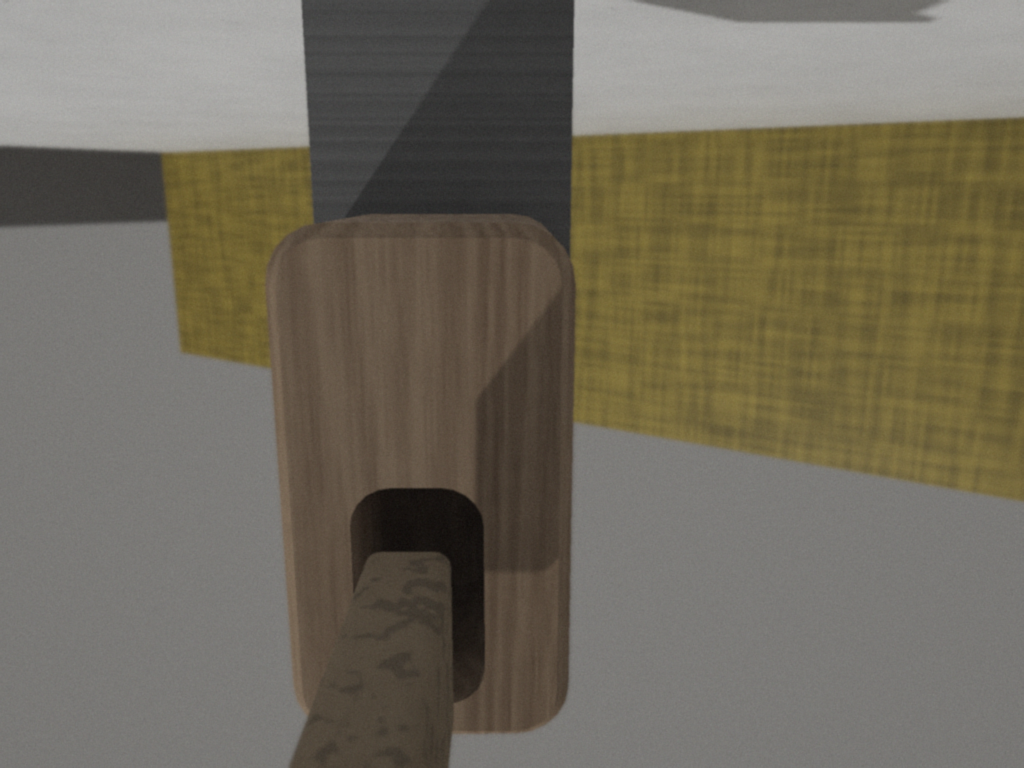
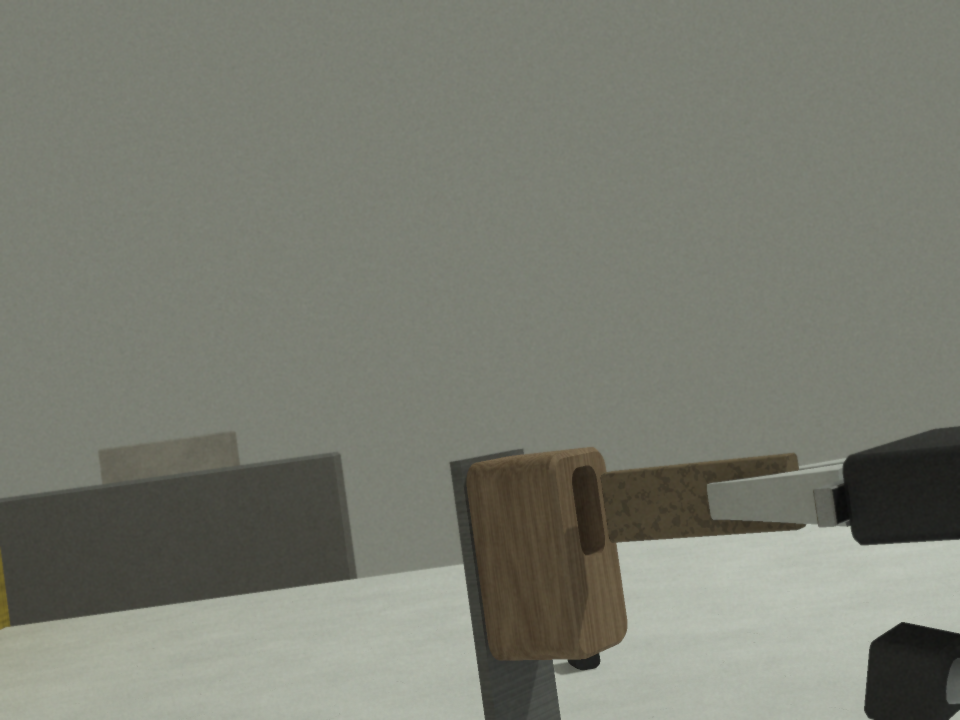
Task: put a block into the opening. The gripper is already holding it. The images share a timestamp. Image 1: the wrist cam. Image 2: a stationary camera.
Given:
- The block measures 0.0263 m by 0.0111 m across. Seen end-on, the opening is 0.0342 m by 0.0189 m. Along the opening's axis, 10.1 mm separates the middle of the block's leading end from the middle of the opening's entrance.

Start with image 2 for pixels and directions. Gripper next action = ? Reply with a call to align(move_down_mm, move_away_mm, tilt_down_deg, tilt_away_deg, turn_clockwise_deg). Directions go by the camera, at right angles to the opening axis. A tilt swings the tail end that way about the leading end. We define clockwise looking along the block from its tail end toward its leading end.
align(0.8, 0.1, 0, 0, 0)
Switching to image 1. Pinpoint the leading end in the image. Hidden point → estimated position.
(410, 642)
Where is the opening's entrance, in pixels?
(419, 599)
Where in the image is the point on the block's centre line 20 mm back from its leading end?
(389, 742)
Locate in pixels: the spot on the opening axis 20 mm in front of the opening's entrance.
(401, 681)
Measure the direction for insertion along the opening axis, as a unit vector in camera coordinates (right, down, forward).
[0.00, -0.23, 0.97]
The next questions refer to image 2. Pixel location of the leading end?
(611, 506)
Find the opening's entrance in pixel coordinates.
(588, 510)
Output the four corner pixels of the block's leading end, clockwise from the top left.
(600, 474), (613, 471), (622, 538), (609, 542)
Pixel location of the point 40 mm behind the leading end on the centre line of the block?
(707, 498)
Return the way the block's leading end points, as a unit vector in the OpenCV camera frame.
[-0.82, 0.13, 0.56]
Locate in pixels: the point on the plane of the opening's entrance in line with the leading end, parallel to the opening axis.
(588, 508)
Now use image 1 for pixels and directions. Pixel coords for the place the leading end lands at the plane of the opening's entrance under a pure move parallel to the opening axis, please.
(419, 604)
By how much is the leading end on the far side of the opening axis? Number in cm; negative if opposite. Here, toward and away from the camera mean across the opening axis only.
0.08
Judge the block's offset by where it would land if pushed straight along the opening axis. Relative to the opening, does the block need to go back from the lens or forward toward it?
Forward toward the lens, 0.8 mm.
